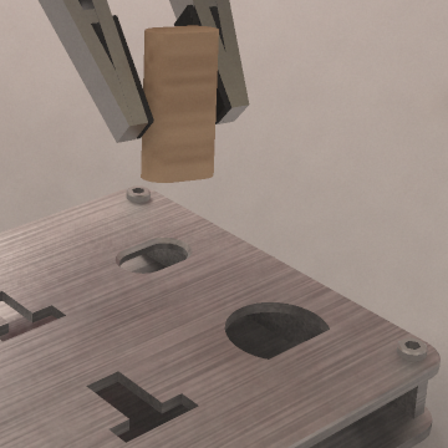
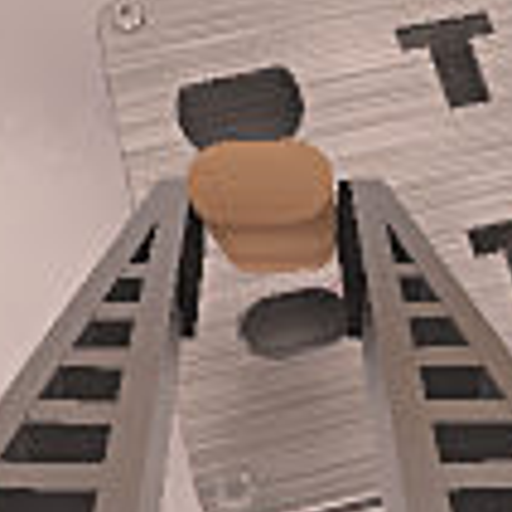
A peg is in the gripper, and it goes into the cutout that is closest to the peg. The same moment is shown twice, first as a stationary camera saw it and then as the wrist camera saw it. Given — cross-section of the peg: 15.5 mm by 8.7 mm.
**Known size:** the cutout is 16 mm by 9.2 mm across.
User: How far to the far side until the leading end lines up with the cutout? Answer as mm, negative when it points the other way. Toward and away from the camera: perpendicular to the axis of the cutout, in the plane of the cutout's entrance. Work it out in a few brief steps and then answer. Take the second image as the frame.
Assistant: The second image: leading end at (280, 239), cutout at (295, 319)
The first image: leading end at (177, 175), cutout at (154, 255)
Let g be the gap along the axis, d the offset away from the second image's camera, and s the offset to the right in the second image
s ≈ -2.5 mm
In the second image it looks 10.2 mm out along the axis: 0.31 g + 0.95 d + 0.02 s = 10.2
In the first image it looks 16.1 mm out along the axis: 0.87 g - 0.45 d - 0.21 s = 16.1
Solving: g = 20.1 mm, d = 4.2 mm
So: -4.2

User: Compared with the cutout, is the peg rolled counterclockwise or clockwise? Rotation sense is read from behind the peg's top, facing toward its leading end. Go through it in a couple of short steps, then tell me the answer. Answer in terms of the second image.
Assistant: Across its leading end, its midline runs from (222, 240) to (339, 237)
Matched to the cutout, that would run from (224, 254) to (337, 224)
So it's rolled about 14° clockwise
So: Clockwise

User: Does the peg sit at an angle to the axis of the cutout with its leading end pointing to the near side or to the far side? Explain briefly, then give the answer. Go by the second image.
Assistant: If it were straight, the peg would be seen about 22° from end-on
It's seen about 12° from end-on
Its top leans 22 - 12 = 10° to the near side, so its leading end points to the far side
So: Far side

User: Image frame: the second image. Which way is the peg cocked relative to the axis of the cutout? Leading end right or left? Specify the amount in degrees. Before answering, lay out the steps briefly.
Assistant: Leading end at (280, 239)
20 mm back along its center line: (267, 203)
If it were straight, that would be at (282, 173)
The difference has a component of 13.5 px left
At about 8.78 px/mm, that's 13.5 / 8.78 = 1.5 mm
Its top leans asin(1.5 / 20) = 4° that way, so its leading end points right
So: Right, 4 degrees
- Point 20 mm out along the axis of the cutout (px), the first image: (157, 169)
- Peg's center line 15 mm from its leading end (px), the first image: (179, 103)
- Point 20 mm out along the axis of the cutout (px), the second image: (298, 271)
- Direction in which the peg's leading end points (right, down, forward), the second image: [0.05, 0.21, 0.98]
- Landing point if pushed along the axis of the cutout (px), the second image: (279, 290)
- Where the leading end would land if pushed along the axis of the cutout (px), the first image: (173, 262)

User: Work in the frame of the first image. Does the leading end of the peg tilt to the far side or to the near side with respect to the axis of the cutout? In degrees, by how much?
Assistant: Near side, 11 degrees

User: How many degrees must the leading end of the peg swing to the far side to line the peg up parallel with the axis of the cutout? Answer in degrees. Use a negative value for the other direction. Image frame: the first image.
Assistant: 11
